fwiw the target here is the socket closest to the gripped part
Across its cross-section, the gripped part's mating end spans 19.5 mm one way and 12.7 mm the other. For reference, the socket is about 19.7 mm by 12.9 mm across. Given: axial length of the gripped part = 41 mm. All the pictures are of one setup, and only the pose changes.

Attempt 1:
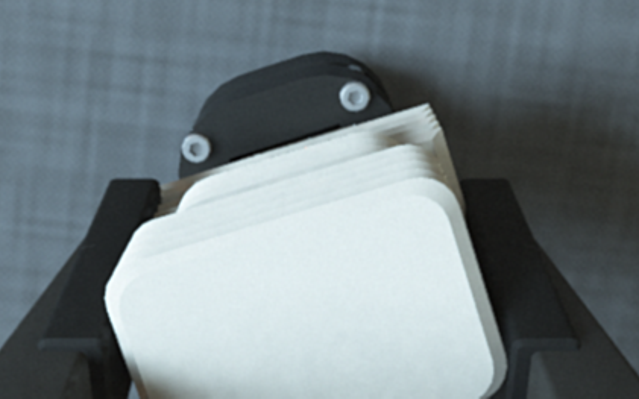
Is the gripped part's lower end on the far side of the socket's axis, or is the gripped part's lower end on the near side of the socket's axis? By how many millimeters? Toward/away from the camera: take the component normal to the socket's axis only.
1 mm to the near side
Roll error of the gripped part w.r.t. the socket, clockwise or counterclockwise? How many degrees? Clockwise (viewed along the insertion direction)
1° clockwise
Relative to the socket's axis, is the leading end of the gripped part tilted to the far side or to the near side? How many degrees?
1° to the far side
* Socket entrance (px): [296, 175]

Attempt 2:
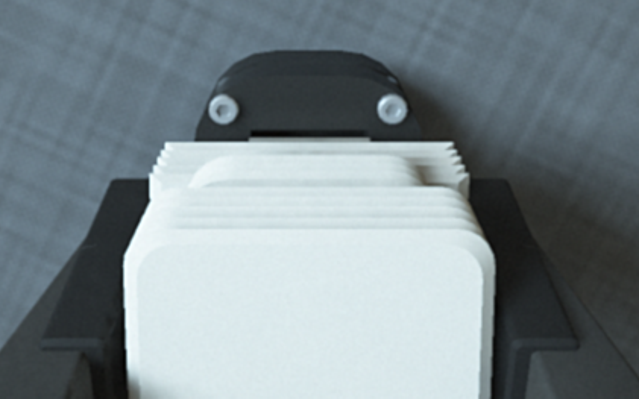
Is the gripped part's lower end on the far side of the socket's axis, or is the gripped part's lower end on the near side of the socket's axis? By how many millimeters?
0 mm
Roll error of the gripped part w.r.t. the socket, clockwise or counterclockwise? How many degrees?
0°
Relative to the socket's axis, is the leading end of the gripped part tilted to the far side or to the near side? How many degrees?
0°
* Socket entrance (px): [309, 166]

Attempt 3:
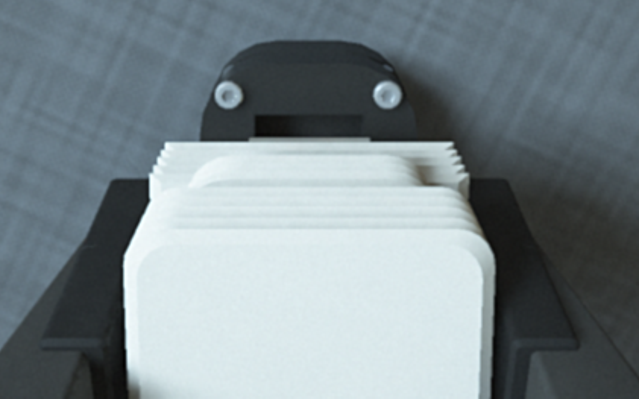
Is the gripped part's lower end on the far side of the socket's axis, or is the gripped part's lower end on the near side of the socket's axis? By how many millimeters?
0 mm
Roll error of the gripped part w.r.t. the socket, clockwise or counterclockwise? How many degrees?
0°
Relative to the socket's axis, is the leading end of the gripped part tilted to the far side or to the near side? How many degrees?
0°
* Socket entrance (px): [309, 148]
